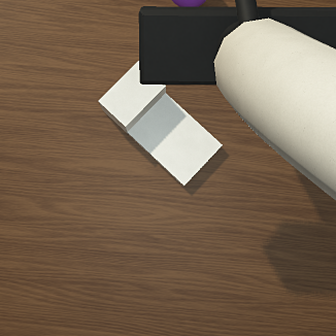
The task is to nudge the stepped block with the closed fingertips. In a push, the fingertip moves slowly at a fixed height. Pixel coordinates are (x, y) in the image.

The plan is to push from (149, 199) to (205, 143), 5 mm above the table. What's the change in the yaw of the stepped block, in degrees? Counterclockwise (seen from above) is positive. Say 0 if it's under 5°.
35
